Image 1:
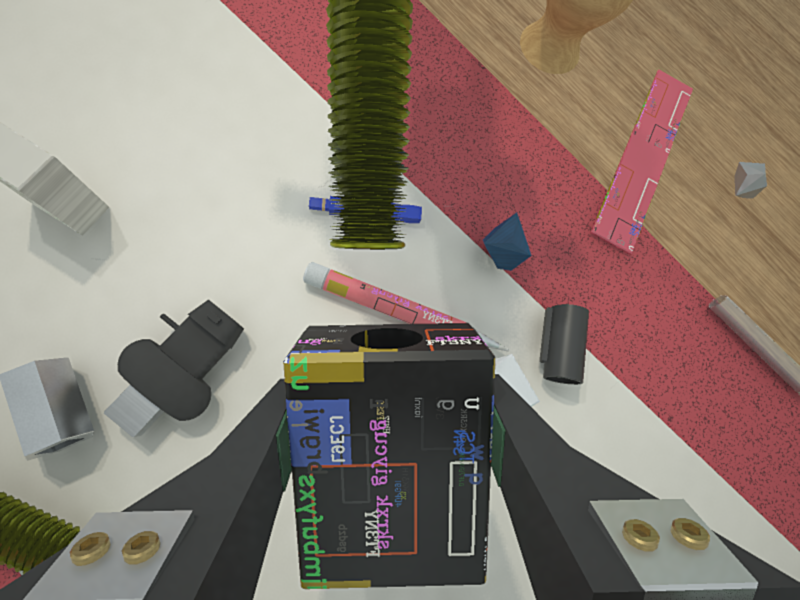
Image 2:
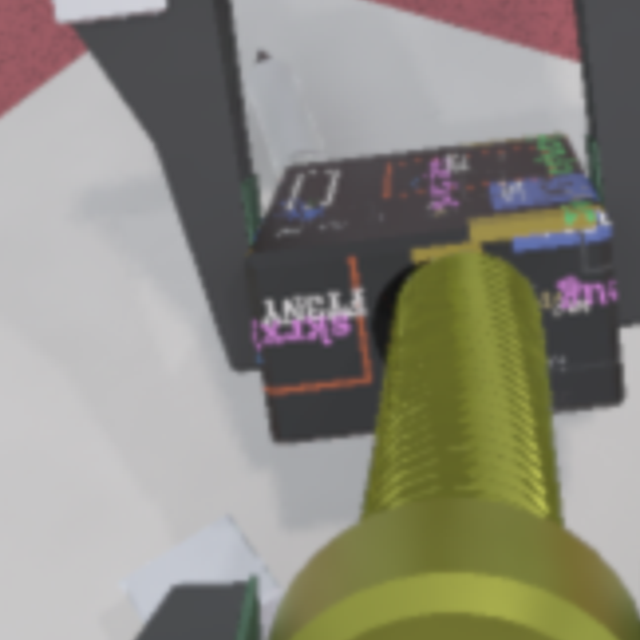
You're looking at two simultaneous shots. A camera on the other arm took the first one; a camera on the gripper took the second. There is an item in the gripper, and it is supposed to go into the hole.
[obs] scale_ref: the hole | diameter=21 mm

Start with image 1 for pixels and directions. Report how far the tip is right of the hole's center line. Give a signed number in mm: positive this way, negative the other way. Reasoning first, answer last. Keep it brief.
Tip at (367, 247), hole at (386, 337)
Gap along the axis ≈ 26.7 mm
Pushed straight in, it lands at (370, 347)
Its miss has a component of 16.3 px left
Scale that way ≈ 3.59 px/mm
Offset = 16.3 / 3.59 = 4.5 mm
So: -4.5
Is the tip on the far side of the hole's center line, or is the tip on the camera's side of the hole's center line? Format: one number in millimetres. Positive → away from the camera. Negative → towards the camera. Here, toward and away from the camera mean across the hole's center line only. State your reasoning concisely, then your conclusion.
Image 1: tip at (367, 247), hole at (386, 337)
Image 2: tip at (467, 319), hole at (440, 325)
Let g be the gap along the axis, d the offset away from image 1's camera, and s the offset to the right in image 1
s ≈ -4.5 mm
In image 1 it looks 23.1 mm out along the axis: 0.96 g + 0.29 d + 0.01 s = 23.1
In image 2 it looks -0.7 mm out along the axis: 0.28 g + 0.95 d + 0.11 s = -0.7
Solving: g = 26.5 mm, d = -8.0 mm
So: -8.0
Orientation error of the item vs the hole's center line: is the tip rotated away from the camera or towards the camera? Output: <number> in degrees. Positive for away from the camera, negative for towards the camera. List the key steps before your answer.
Tip at (367, 247)
50 mm back along its center line: (369, 28)
If it were straight, that would be at (361, 26)
The difference has a component of 2.0 px away from the camera
At about 1.86 px/mm, that's 2.0 / 1.86 = 1.1 mm
Its tail end leans asin(1.1 / 50) = 1° that way, so its tip points towards the camera
So: -1
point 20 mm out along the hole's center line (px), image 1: (385, 268)
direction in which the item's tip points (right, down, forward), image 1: [-0.02, 0.98, 0.20]
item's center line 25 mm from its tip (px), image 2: (465, 382)
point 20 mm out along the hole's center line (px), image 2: (442, 365)
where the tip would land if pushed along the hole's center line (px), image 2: (462, 269)
